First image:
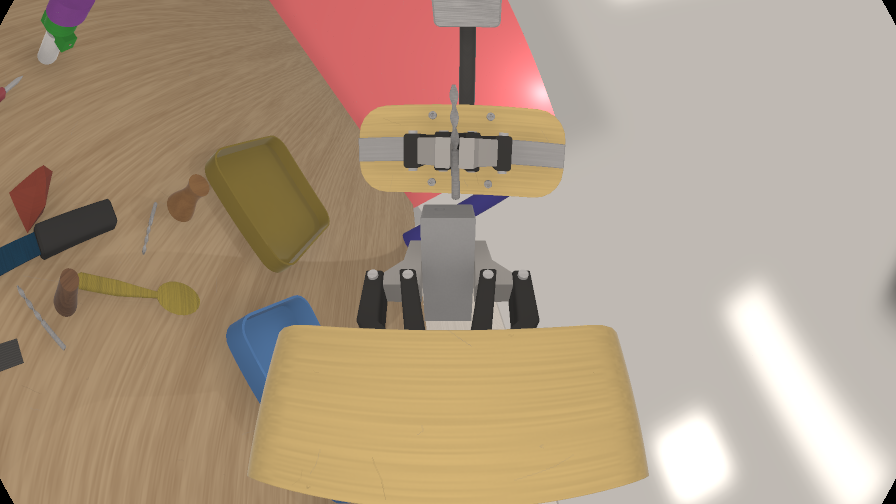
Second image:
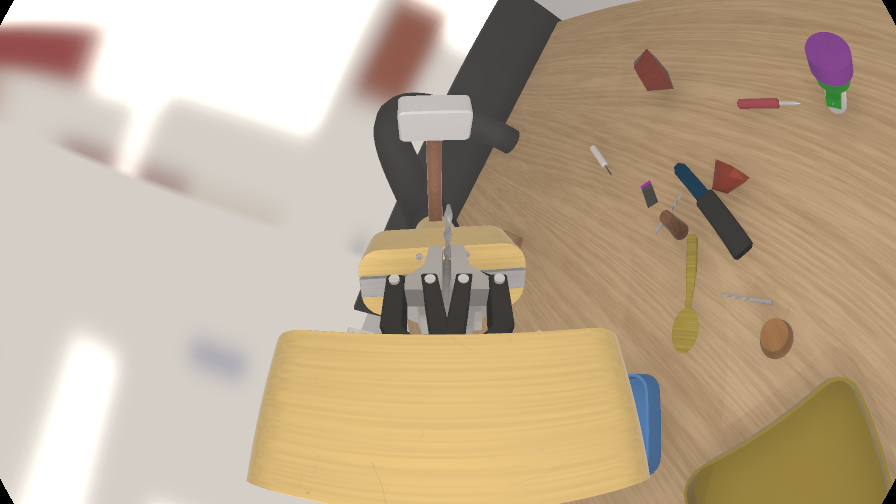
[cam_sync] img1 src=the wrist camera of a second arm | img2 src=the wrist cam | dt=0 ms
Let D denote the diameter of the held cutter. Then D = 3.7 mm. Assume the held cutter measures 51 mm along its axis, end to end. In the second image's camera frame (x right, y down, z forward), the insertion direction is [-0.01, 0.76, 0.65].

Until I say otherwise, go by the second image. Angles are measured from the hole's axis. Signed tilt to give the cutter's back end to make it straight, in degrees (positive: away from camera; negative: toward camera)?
-7°
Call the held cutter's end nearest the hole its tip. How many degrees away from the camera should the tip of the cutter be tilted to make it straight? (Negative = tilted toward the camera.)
7°
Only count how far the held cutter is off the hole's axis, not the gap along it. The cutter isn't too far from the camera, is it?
No, it isn't.
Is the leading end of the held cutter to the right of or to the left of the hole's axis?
Left
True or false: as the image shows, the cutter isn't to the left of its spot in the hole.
False
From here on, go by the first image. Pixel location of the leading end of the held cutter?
(455, 198)
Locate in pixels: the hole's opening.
(439, 209)
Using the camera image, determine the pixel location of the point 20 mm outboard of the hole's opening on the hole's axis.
(439, 165)
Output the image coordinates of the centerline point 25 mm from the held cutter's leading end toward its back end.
(454, 145)
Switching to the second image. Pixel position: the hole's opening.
(458, 295)
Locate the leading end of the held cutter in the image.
(446, 296)
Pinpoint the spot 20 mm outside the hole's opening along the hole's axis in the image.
(460, 268)
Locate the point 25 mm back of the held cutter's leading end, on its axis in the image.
(447, 256)
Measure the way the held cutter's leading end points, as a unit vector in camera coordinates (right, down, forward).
[-0.02, 0.83, 0.55]
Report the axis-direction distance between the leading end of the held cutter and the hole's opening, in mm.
3.8
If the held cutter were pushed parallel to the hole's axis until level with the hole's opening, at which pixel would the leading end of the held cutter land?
(445, 301)
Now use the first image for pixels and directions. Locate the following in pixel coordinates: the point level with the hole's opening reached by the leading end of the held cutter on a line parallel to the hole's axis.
(455, 206)
